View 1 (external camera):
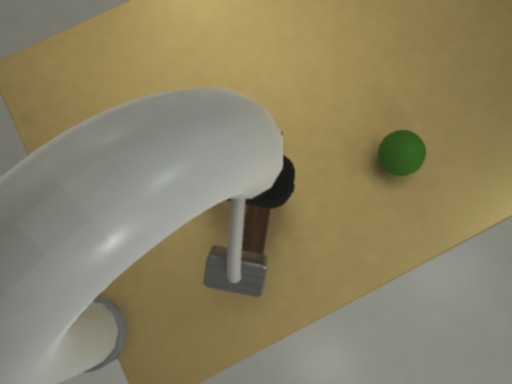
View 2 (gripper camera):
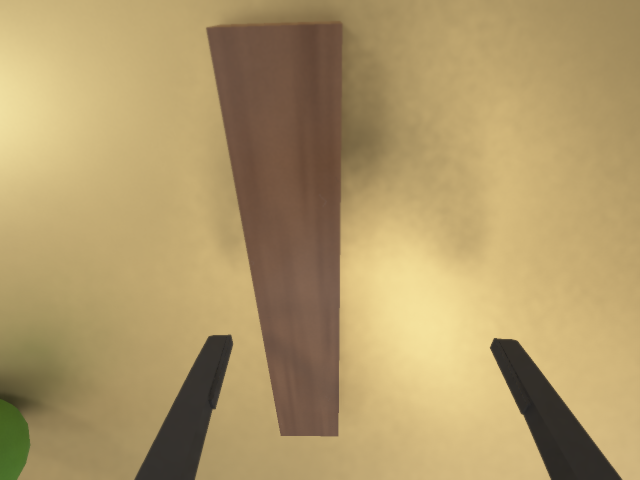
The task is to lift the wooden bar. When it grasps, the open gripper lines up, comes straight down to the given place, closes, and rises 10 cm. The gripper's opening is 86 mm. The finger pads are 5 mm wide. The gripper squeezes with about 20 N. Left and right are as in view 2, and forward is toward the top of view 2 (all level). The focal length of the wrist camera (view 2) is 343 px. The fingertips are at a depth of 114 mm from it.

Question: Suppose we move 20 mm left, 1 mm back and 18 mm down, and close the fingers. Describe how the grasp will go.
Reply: It's held firmly, and lifts cleanly.

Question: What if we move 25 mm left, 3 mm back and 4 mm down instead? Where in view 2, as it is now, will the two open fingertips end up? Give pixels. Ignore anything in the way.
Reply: (164, 334) and (410, 337)

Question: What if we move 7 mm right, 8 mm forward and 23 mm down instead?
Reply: (260, 275) and (490, 278)
